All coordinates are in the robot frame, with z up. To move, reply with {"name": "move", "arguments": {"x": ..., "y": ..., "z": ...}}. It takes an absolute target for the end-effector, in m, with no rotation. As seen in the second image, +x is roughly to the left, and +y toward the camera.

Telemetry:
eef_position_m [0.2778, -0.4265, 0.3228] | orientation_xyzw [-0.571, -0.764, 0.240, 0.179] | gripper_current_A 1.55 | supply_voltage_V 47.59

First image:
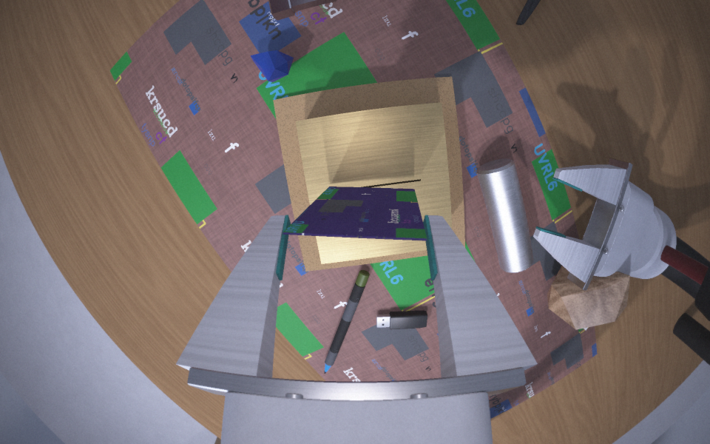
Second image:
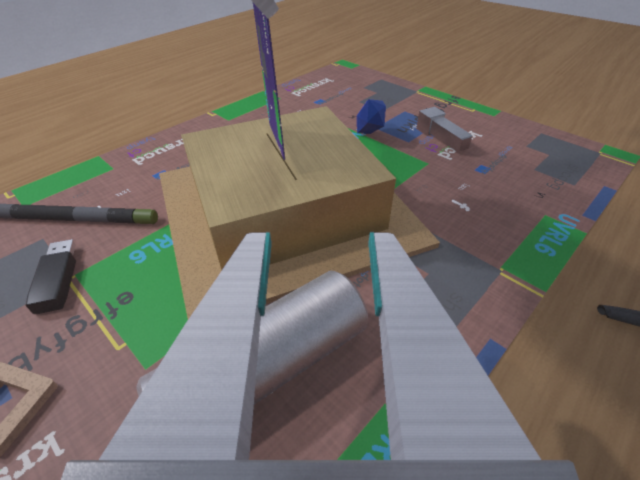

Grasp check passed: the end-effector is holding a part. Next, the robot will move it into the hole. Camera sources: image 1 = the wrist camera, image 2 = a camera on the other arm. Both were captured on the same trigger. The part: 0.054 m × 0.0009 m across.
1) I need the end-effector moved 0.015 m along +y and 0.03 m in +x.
{"name": "move", "arguments": {"x": 0.3078, "y": -0.4115, "z": 0.3228}}
